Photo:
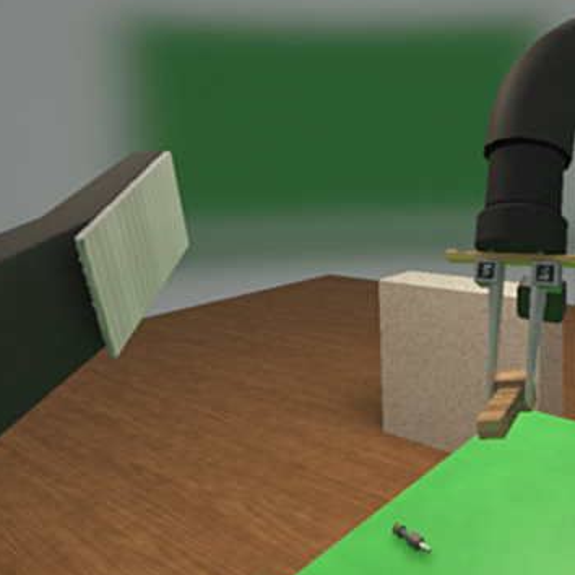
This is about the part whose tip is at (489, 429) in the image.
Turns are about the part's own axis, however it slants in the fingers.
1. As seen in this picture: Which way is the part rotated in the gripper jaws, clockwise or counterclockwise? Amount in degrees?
Counterclockwise, 11°
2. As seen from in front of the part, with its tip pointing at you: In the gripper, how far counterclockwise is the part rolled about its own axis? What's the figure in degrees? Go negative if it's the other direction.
11
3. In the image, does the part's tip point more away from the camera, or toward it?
Toward
